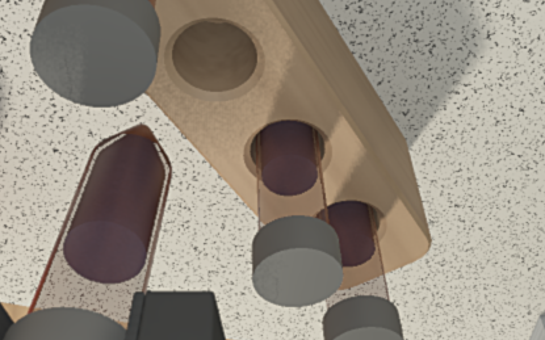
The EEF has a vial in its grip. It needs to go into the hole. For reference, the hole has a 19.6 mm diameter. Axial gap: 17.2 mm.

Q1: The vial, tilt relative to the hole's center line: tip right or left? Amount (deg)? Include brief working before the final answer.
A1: Tip at (142, 131)
50 mm back along its center line: (94, 285)
If it were straight, that would be at (116, 316)
The difference has a component of 22.4 px left
At about 6.23 px/mm, that's 22.4 / 6.23 = 3.6 mm
Its back end leans asin(3.6 / 50) = 4° that way, so its tip points right
Answer: 4 deg right
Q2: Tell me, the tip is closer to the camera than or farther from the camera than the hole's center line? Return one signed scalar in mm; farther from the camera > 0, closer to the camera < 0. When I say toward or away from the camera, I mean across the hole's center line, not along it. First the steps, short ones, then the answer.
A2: Tip at (142, 131), hole at (214, 61)
Gap along the axis ≈ 17.2 mm
Pushed straight in, it lands at (148, 85)
Its miss has a component of 31.4 px farther from the camera
Scale that way ≈ 3.56 px/mm
Offset = 31.4 / 3.56 = 8.8 mm
Answer: +8.8
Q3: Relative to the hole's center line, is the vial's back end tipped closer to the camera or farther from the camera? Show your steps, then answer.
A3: Tip at (142, 131)
50 mm back along its center line: (94, 285)
If it were straight, that would be at (116, 316)
The difference has a component of 26.6 px closer to the camera
At about 3.77 px/mm, that's 26.6 / 3.77 = 7.1 mm
Its back end leans asin(7.1 / 50) = 8° that way, so its tip points farther from the camera
Answer: closer
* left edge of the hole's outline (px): (171, 56)
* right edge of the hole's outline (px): (257, 66)
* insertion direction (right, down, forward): [-0.10, -0.68, 0.73]
